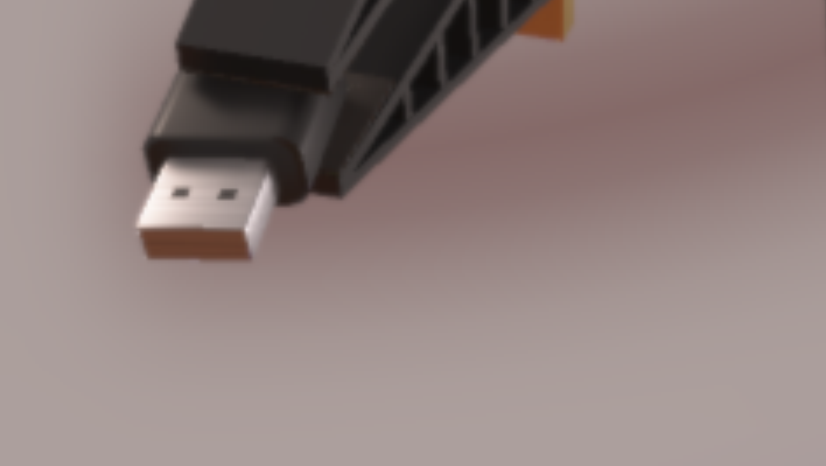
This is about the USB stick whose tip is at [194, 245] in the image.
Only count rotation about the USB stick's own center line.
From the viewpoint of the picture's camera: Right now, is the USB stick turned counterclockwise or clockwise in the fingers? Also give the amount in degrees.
4 degrees counterclockwise
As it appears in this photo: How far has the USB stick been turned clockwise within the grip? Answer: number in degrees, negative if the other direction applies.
-4
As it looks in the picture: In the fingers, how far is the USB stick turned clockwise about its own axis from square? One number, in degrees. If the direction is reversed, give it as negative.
-4
